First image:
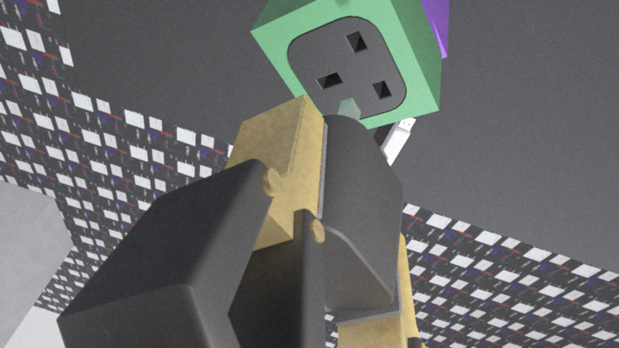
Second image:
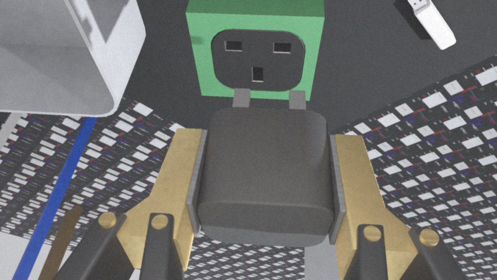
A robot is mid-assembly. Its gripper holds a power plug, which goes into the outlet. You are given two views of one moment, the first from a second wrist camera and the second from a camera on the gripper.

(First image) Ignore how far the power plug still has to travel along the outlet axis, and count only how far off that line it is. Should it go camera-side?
Yes.

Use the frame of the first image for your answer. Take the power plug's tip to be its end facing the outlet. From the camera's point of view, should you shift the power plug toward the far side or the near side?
The near side

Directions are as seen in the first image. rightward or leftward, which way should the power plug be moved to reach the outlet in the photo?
leftward

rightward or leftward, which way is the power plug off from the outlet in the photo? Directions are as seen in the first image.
rightward

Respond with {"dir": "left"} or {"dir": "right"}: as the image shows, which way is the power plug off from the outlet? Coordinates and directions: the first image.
{"dir": "right"}
